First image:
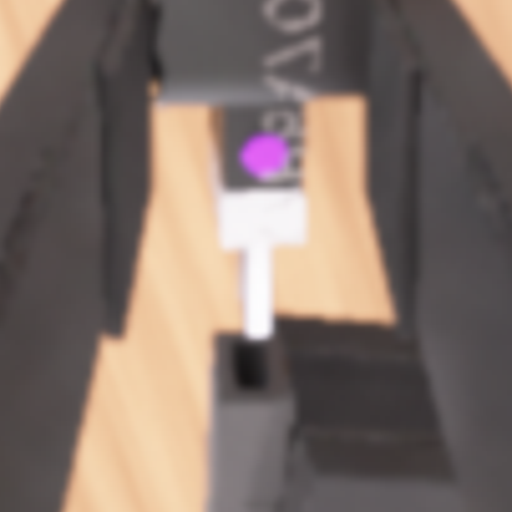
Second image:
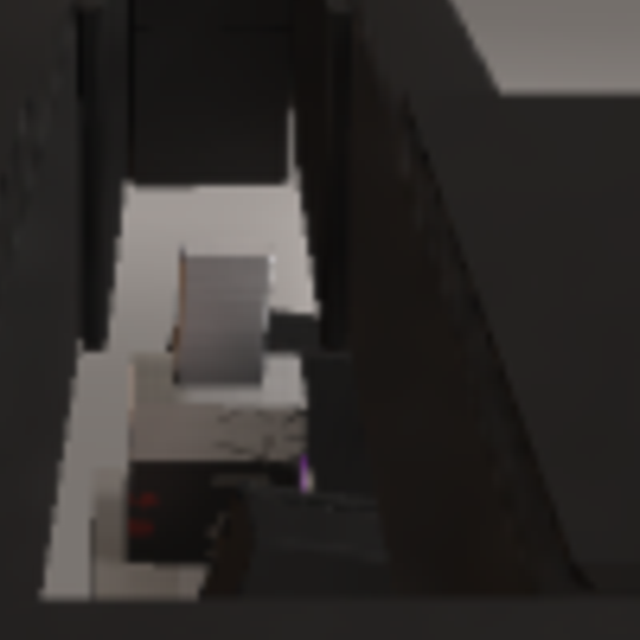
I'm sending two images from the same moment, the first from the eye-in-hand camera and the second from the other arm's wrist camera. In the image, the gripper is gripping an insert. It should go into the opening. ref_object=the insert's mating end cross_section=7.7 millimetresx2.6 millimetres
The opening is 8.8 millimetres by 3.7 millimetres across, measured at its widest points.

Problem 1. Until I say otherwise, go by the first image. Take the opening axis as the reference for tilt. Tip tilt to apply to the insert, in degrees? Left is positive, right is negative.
+2°

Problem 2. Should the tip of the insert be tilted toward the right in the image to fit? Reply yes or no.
no

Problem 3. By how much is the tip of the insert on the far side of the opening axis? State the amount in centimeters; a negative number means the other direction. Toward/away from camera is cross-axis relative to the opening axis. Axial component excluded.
-0.18

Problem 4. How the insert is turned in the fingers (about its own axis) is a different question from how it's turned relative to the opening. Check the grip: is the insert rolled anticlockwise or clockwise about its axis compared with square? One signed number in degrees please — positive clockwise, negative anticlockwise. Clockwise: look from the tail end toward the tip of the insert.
-7
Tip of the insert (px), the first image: (254, 315)
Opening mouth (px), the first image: (250, 363)
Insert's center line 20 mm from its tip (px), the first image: (255, 146)
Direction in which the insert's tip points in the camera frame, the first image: [-0.01, 0.90, 0.43]
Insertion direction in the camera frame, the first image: [-0.05, 0.89, 0.46]
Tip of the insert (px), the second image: (226, 248)
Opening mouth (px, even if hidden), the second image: (206, 167)
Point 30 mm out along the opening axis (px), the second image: (200, 474)
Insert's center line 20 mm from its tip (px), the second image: (213, 445)
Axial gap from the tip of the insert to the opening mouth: 0.76 cm
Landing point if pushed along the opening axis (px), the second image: (228, 166)
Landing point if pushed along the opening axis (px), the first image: (251, 374)
